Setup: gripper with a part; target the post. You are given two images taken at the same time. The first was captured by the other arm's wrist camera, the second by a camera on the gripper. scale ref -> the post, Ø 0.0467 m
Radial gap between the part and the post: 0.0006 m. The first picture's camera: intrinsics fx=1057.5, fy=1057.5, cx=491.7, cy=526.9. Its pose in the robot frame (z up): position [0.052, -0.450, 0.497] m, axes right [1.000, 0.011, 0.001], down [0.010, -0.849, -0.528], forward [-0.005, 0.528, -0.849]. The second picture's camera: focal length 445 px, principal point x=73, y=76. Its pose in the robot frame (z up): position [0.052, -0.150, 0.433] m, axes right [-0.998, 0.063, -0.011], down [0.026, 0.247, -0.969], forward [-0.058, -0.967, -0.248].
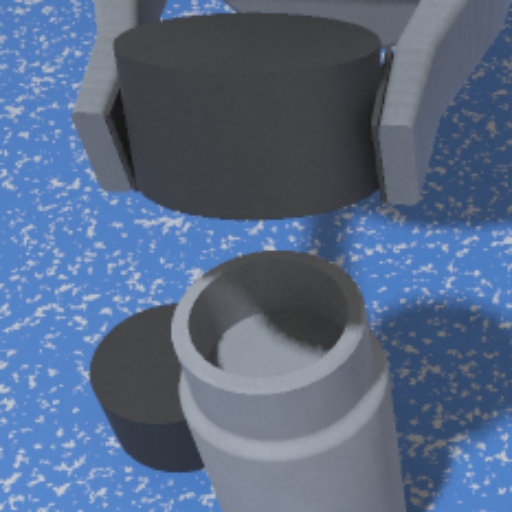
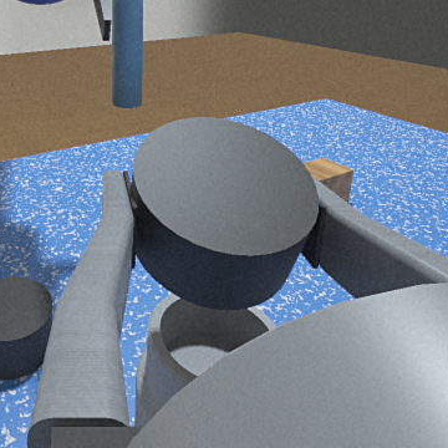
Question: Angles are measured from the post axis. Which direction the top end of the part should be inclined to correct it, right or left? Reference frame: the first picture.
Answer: It should be inclined to the left.

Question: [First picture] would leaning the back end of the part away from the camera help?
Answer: no

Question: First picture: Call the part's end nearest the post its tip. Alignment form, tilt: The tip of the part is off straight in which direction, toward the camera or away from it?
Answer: The tip is off straight by 20° toward the camera.
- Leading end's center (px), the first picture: x=263, y=176
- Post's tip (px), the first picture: x=268, y=316
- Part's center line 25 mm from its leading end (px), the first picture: x=250, y=47
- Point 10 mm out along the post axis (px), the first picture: x=260, y=286
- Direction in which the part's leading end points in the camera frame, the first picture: [-0.03, 0.80, 0.60]
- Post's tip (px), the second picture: x=216, y=334
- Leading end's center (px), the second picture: x=206, y=231
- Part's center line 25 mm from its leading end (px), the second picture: x=221, y=178
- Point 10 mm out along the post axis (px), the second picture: x=218, y=310
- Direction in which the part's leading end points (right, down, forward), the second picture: [0.01, 0.81, 0.58]
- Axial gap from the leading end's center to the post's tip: 41 mm
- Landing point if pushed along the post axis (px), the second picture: x=199, y=336
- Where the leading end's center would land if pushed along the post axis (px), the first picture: x=294, y=314

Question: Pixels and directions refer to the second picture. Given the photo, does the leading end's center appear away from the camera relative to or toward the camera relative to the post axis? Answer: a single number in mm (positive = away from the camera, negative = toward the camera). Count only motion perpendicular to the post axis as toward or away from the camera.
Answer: -3

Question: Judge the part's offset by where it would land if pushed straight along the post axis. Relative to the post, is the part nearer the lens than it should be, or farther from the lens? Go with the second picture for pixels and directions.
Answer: Nearer

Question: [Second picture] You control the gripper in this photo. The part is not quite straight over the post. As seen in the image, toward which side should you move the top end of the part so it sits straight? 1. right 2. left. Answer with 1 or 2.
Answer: 2

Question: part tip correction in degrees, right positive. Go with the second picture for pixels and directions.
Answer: 7
